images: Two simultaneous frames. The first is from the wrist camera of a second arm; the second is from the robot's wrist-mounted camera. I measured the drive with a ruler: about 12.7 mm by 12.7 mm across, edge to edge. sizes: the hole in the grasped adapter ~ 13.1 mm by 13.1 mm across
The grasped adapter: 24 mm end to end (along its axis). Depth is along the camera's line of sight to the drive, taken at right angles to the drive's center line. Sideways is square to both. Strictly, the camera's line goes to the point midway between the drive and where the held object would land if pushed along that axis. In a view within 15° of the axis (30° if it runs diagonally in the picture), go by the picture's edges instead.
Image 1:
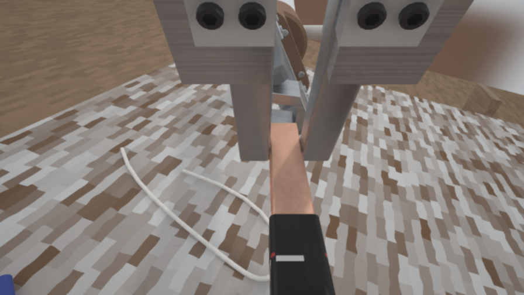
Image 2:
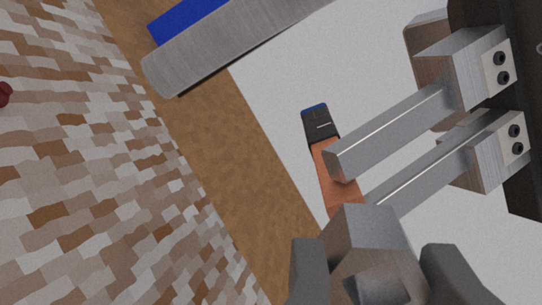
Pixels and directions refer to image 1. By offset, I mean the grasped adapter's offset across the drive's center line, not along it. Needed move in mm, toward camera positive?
-1.5 mm

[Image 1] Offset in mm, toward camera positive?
1.5 mm

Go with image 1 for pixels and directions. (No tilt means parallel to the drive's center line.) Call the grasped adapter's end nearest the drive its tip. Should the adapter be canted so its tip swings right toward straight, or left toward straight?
Right

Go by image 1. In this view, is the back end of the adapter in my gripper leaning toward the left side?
No

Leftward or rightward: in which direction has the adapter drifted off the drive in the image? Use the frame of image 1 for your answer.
Rightward

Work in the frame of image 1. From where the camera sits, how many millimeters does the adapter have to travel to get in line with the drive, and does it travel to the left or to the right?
1.3 mm, to the left

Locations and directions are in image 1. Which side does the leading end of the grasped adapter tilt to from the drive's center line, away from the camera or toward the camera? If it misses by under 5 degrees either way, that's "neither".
neither

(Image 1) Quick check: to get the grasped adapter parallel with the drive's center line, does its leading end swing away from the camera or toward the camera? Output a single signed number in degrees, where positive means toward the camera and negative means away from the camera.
-3

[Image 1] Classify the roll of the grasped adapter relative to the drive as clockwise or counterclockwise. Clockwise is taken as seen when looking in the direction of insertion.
Counterclockwise

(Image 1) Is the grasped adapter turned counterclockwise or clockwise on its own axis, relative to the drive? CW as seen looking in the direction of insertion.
Counterclockwise

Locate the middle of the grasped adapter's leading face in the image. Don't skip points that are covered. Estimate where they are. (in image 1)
(283, 116)

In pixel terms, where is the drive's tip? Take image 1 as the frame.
(282, 134)

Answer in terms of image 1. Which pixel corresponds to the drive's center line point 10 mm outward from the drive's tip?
(281, 124)

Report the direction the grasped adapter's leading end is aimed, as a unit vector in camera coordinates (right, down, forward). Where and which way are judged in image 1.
[-0.05, 0.50, -0.86]

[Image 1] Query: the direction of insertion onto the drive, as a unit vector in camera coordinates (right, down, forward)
[0.00, 0.54, -0.84]

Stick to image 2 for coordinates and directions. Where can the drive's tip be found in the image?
(350, 218)

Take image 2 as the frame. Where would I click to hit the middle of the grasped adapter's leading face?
(363, 239)

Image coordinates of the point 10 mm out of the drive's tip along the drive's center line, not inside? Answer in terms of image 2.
(355, 235)

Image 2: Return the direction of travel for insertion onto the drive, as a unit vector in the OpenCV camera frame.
[0.00, -0.38, 0.93]

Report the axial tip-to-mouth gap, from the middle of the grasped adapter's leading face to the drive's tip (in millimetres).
15.1 mm

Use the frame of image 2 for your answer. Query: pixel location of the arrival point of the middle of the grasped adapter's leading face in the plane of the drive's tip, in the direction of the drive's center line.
(354, 213)

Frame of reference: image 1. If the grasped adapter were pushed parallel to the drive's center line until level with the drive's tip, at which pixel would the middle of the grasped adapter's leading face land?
(284, 131)

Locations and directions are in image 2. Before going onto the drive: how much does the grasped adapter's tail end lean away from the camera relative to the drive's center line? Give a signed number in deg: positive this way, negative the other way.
-3

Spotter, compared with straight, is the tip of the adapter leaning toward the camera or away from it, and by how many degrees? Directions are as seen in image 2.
Away from the camera, 3°
